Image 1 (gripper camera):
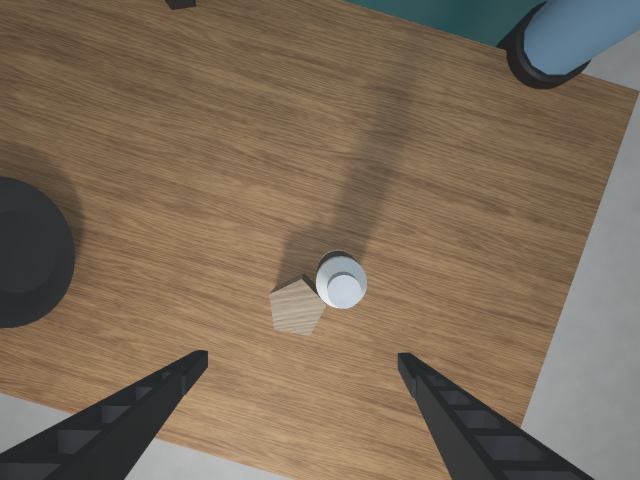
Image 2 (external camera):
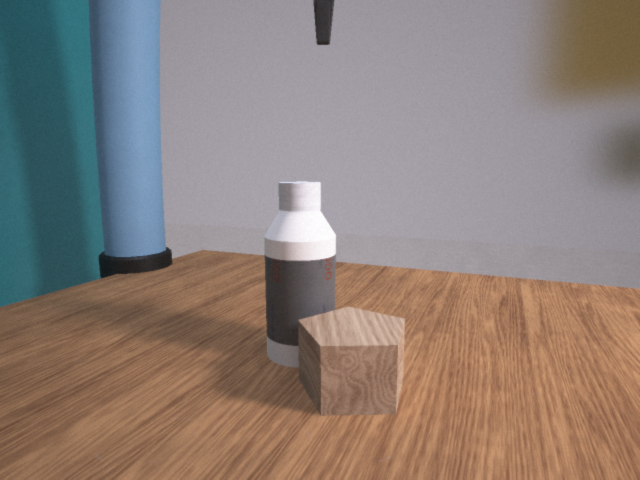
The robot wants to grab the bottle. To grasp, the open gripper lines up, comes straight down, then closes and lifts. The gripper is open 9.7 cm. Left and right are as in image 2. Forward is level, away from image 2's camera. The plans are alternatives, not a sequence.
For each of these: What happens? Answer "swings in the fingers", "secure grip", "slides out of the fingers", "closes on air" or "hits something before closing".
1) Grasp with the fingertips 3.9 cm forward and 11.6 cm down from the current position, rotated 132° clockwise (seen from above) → slides out of the fingers
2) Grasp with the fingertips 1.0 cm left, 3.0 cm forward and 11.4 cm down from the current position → secure grip
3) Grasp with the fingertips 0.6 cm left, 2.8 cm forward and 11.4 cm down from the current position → secure grip
